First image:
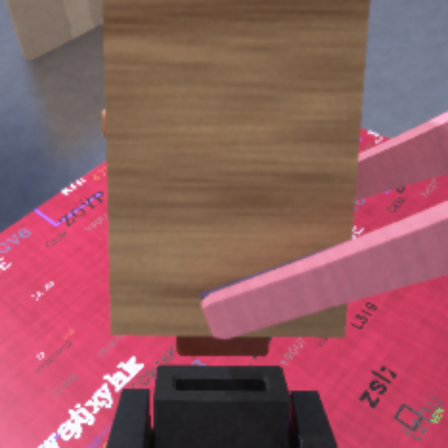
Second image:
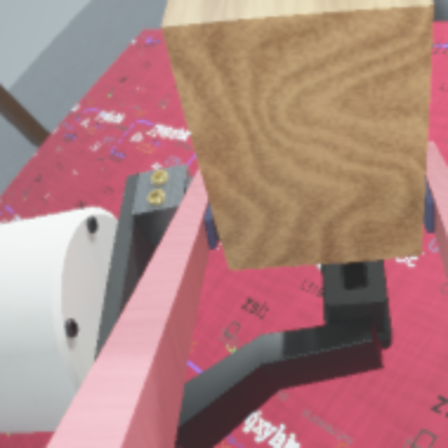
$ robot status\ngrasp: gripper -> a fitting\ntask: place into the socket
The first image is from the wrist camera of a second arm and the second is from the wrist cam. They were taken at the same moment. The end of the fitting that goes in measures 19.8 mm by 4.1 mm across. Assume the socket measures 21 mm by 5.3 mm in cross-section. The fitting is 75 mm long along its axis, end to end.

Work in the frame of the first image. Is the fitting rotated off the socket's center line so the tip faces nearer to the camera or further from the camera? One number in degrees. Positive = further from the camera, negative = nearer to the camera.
0.0
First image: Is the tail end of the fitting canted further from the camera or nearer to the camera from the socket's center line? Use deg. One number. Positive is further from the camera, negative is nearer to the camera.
0.0
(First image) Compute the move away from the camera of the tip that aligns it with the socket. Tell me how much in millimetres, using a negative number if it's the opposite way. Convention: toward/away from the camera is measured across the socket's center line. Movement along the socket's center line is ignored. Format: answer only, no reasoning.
6
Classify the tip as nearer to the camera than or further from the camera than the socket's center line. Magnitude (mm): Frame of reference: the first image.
6 mm nearer
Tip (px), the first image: [222, 351]
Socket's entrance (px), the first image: [220, 382]
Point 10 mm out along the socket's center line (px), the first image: [221, 342]
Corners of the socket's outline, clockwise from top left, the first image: [176, 375], [265, 376], [267, 389], [175, 388]
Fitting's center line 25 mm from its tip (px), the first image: [224, 241]
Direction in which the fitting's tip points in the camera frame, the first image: [-0.01, 0.98, 0.22]
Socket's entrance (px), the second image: [352, 252]
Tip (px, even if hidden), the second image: [325, 227]
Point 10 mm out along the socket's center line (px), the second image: [350, 228]
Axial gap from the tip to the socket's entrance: 11 mm
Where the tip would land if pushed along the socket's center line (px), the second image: [328, 254]
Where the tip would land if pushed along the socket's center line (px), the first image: [221, 397]
